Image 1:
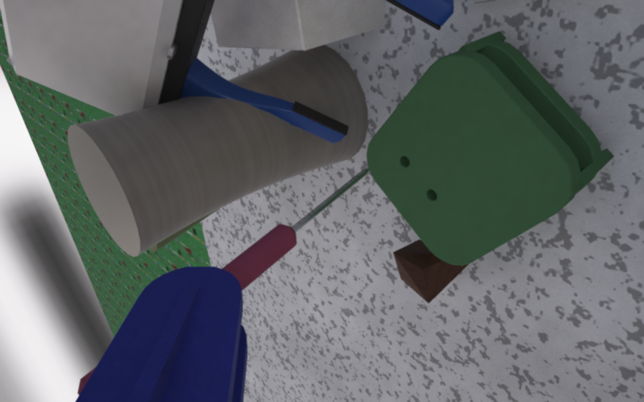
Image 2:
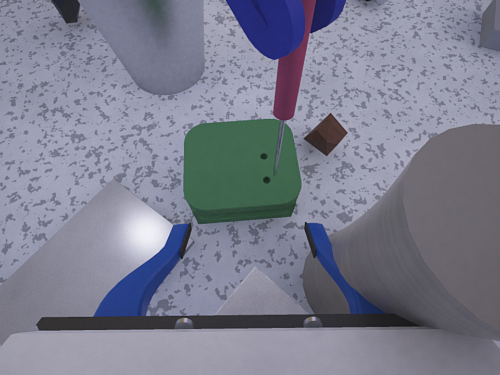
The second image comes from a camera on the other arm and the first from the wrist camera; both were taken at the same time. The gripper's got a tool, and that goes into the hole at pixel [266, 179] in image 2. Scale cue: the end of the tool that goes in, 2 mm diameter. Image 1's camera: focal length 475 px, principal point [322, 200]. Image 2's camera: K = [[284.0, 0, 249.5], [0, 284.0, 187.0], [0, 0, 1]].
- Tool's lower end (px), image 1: [369, 168]
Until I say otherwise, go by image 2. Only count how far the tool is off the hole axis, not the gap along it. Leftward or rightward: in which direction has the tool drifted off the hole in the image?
Rightward
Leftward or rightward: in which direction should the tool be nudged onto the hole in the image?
Leftward
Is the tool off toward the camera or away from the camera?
toward the camera
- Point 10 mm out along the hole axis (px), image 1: [385, 173]
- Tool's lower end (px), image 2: [274, 176]
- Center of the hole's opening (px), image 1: [404, 161]
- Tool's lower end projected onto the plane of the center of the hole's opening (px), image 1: [392, 155]
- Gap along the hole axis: 11.8 mm
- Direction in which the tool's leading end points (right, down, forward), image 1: [0.64, -0.51, 0.57]
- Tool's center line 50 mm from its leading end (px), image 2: [287, 86]
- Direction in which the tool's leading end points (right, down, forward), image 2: [-0.01, 0.54, 0.84]
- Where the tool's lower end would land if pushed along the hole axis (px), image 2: [272, 187]
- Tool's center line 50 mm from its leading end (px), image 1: [257, 258]
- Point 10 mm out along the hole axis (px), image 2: [267, 170]
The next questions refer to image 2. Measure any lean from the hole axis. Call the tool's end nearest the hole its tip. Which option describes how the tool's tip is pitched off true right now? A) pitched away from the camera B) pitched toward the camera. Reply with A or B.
B
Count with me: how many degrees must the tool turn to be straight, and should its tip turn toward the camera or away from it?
8 degrees, away from the camera.
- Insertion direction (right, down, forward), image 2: [0.00, 0.43, 0.91]
